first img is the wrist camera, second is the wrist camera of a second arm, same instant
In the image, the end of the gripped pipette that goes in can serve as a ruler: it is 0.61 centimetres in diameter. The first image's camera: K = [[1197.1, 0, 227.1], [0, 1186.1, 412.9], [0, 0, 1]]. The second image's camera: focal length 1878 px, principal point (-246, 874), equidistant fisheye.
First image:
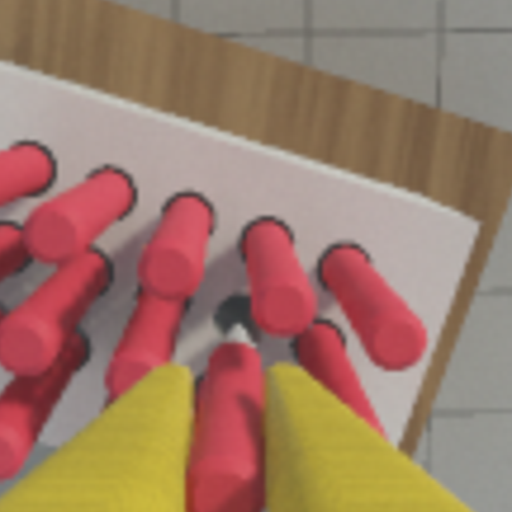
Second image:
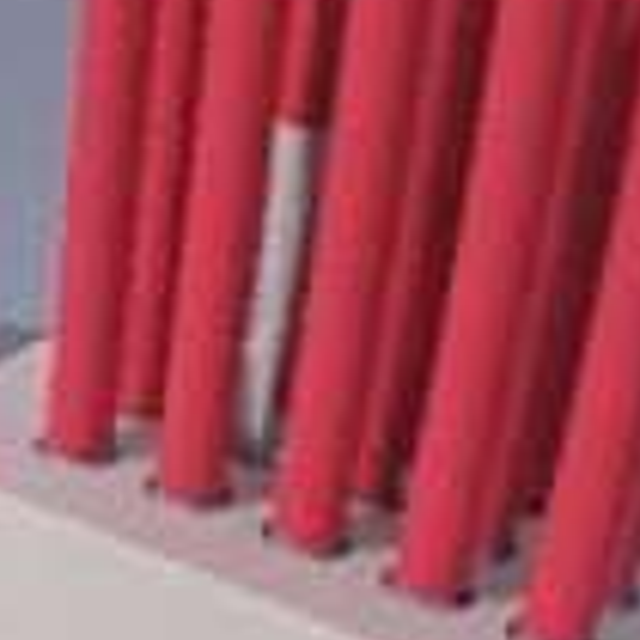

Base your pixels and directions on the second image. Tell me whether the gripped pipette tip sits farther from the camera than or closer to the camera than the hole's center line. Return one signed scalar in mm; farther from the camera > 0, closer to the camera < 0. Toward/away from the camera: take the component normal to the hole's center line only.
1
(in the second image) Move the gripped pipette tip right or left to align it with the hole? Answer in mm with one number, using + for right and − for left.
-1
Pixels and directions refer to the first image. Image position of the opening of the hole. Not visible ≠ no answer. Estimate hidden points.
(241, 321)
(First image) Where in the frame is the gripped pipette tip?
(238, 327)
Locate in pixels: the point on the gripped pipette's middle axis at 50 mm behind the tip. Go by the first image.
(232, 397)
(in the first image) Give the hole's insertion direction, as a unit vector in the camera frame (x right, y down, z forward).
[0.00, -0.25, 0.97]
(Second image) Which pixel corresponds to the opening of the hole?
(249, 450)
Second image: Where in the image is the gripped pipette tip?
(257, 438)
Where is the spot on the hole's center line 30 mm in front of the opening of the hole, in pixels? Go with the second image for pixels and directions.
(293, 149)
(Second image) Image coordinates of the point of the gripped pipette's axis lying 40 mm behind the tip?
(323, 33)
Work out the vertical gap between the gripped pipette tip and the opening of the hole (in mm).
1 mm
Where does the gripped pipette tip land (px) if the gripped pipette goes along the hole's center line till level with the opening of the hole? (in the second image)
(256, 448)
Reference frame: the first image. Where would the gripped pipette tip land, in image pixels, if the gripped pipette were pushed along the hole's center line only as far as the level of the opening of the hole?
(238, 326)
